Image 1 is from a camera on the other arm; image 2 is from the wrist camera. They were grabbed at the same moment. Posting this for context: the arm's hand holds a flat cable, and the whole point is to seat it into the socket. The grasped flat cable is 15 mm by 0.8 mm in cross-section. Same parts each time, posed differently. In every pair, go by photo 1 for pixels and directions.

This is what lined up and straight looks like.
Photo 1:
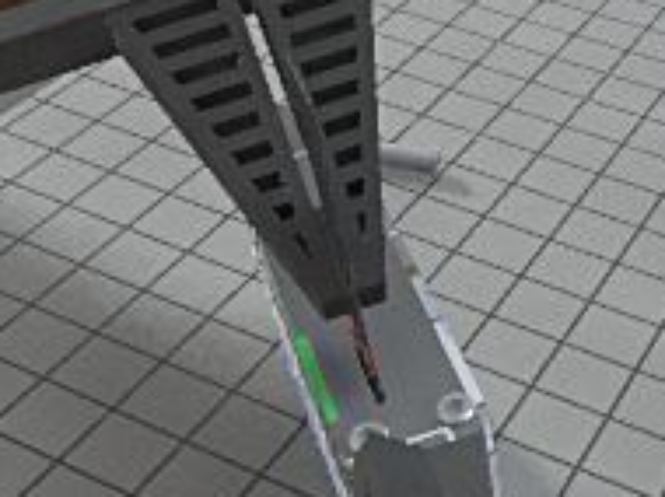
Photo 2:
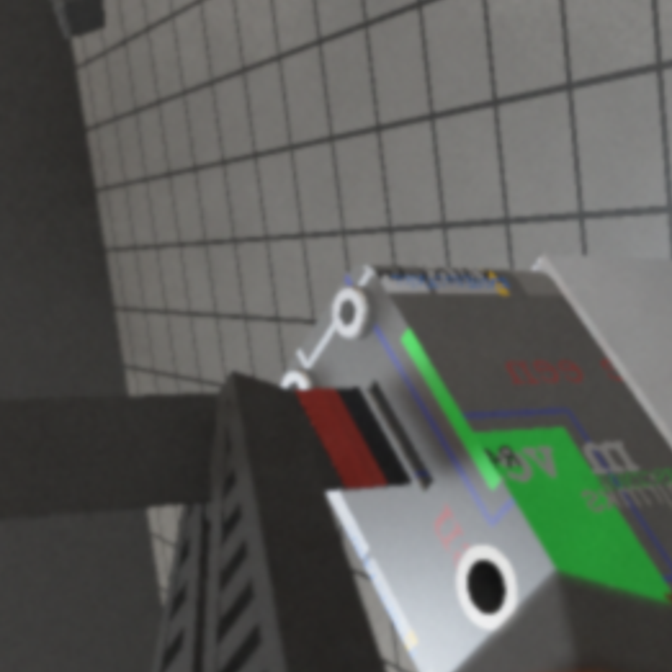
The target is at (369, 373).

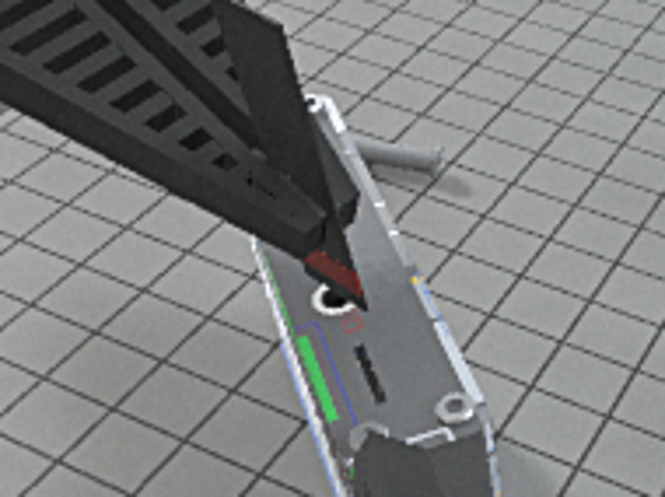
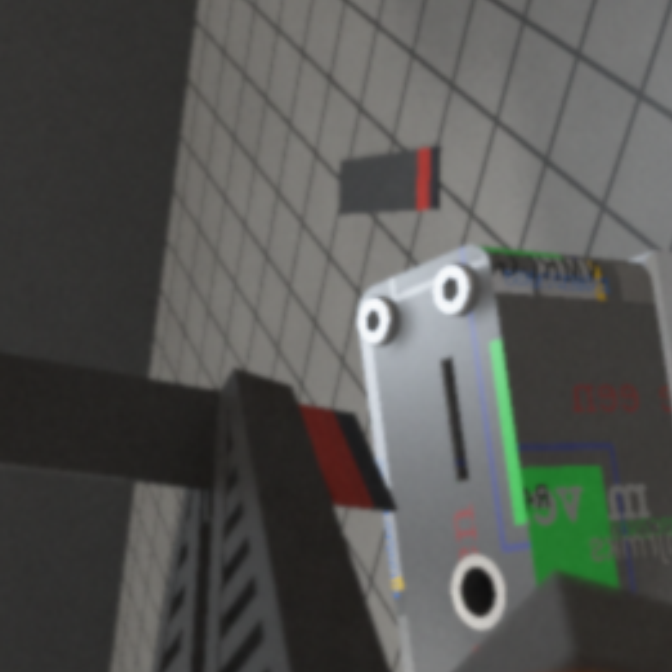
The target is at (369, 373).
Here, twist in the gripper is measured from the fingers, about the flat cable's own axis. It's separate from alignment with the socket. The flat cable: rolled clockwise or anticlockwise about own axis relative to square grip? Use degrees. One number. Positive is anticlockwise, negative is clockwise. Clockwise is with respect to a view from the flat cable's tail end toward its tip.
0
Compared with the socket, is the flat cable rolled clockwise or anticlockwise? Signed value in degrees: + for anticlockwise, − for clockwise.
28
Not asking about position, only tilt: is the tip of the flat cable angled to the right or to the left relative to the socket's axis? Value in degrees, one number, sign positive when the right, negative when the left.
3

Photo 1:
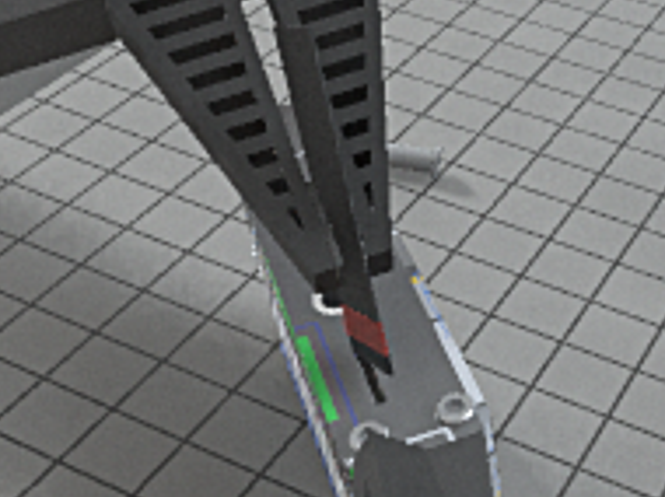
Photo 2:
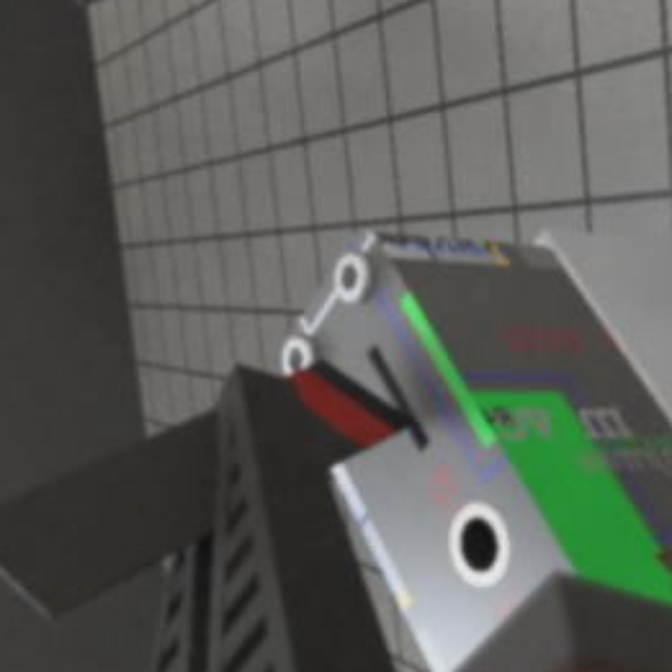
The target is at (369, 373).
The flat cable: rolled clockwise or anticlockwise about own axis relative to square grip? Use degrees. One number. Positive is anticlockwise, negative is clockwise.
15
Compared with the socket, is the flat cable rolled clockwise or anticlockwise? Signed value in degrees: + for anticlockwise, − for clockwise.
14
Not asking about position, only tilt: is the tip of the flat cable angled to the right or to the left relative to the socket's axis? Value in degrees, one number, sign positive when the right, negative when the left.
0

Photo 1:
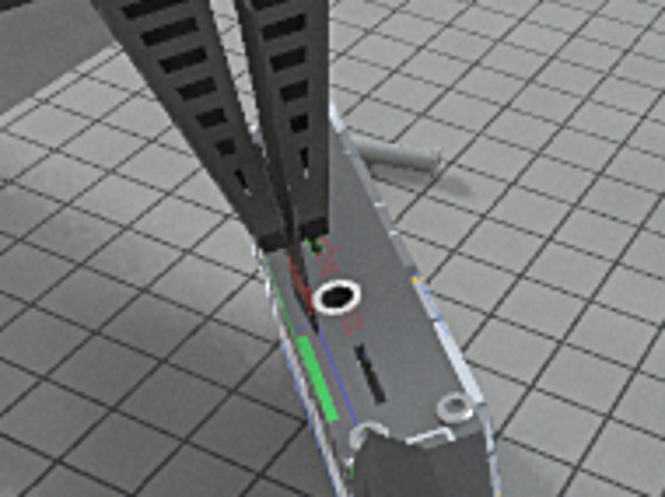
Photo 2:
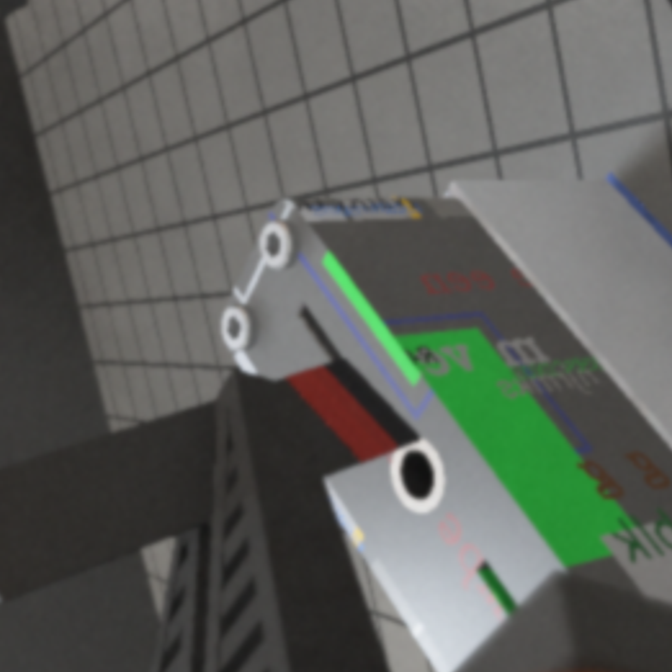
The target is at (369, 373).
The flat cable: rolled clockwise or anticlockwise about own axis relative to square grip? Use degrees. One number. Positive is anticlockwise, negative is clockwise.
7
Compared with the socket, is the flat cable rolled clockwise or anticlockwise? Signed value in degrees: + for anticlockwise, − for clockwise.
3
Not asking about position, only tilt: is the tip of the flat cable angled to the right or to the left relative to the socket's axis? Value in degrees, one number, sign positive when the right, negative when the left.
-4
